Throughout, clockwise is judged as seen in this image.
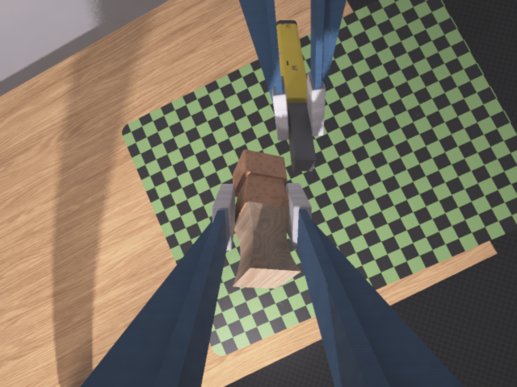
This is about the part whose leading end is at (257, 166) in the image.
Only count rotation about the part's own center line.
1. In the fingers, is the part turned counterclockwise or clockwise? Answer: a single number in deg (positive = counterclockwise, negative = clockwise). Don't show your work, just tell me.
-19

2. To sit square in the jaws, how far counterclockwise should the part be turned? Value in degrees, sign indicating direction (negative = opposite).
19
